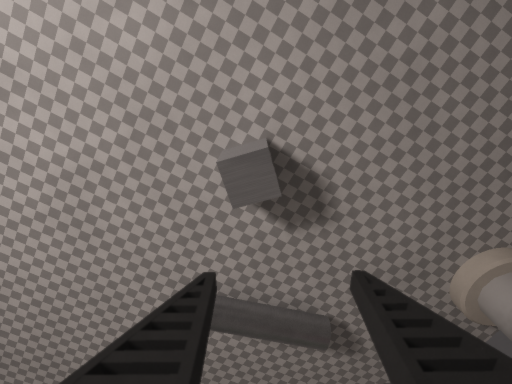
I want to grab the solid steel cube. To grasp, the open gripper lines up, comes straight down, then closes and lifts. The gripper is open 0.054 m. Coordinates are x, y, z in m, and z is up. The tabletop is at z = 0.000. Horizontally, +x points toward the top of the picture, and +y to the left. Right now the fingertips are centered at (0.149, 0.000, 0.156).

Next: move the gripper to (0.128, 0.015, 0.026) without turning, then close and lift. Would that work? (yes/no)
no

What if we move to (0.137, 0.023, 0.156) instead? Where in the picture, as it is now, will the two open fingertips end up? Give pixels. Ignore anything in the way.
(163, 303) and (292, 302)

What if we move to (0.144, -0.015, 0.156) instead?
(253, 291) and (385, 290)

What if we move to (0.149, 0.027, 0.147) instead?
(156, 266) and (280, 264)

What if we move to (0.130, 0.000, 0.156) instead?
(218, 317) and (345, 316)
